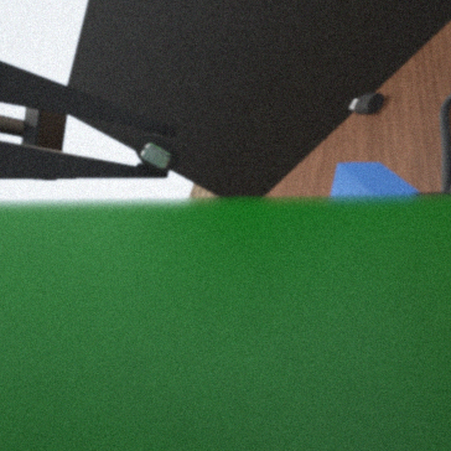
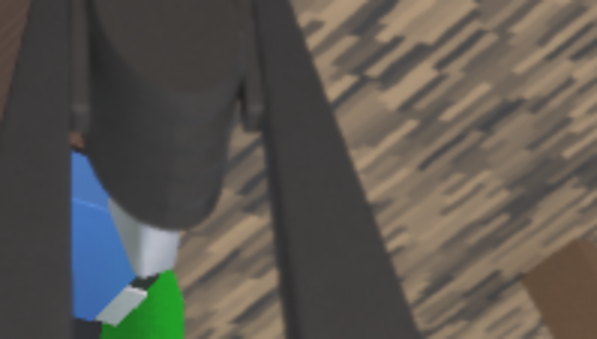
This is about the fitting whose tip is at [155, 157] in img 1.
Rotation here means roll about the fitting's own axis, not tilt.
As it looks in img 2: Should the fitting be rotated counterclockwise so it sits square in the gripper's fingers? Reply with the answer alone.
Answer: No
